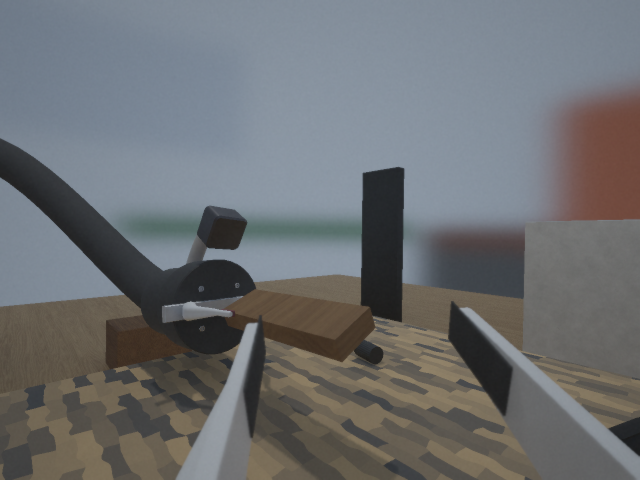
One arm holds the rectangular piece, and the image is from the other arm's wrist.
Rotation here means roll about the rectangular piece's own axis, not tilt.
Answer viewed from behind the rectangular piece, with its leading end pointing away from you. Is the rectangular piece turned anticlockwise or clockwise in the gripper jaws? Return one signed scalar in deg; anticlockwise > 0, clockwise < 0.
-23

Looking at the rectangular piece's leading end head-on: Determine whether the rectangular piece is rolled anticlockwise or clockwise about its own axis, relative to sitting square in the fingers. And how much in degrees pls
Anticlockwise, 23°
